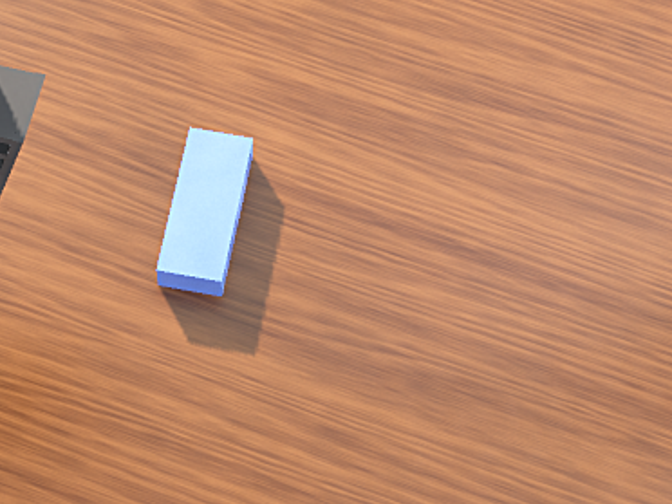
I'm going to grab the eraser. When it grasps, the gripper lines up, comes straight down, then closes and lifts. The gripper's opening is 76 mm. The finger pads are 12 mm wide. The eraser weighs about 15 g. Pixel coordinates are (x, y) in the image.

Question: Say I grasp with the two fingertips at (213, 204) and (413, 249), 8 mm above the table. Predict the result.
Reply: A finger hits the eraser on the way in.
